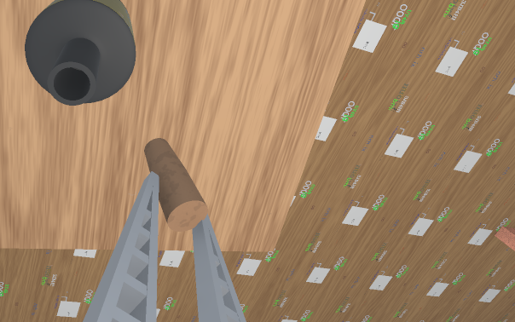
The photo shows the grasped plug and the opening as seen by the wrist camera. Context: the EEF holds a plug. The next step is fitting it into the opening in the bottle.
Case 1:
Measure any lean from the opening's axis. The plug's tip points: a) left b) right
a
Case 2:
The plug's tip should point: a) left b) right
b
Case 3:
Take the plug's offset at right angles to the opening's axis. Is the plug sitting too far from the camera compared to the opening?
Yes
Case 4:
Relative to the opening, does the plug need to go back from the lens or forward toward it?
Forward toward the lens, 26.6 mm.
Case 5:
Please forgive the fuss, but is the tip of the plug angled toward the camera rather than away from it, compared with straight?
Yes
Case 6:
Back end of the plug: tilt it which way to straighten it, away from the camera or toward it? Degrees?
Toward the camera, 6°
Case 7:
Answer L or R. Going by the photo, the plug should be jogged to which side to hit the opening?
L
